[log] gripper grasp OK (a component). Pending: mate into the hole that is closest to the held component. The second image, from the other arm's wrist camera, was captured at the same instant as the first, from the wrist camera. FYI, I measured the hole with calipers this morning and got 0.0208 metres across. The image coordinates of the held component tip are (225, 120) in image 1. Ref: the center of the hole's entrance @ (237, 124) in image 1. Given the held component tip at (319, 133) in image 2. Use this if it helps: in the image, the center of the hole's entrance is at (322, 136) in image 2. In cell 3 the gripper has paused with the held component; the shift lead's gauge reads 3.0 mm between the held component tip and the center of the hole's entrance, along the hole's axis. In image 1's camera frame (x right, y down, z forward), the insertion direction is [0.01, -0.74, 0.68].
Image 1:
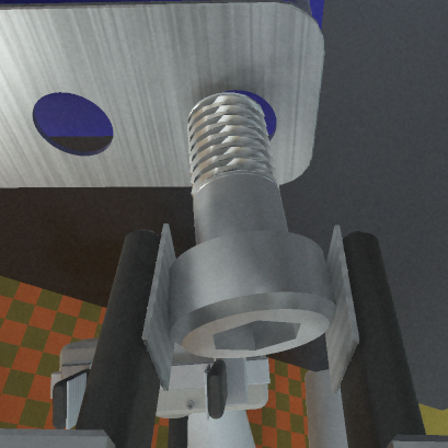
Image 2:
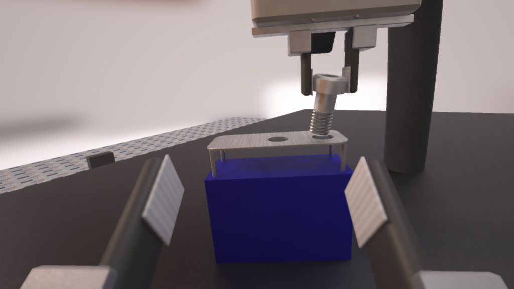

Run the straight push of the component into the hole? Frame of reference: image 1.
Not yet. Tilt the component's tail end 9° left and 8° to the near side, pivoting on its tip. Move the component 3 mm right and 3 mm to the far side. Then push it straight in.
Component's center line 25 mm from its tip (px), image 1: (236, 201)
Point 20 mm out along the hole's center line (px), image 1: (234, 176)
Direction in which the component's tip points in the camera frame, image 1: [-0.13, -0.83, 0.55]
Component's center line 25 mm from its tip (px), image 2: (323, 108)
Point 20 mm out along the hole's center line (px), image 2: (322, 116)
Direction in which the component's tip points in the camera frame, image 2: [-0.07, 0.90, 0.42]
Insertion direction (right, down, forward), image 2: [0.06, 0.96, 0.27]
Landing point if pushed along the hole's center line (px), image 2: (319, 136)
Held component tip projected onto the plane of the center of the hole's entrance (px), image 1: (225, 113)

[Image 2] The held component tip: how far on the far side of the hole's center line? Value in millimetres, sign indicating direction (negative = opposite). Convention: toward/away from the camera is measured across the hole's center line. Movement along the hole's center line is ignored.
3

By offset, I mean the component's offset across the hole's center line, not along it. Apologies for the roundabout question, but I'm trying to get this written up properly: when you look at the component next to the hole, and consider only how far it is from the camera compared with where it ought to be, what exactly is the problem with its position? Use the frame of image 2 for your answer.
It's too far from the camera
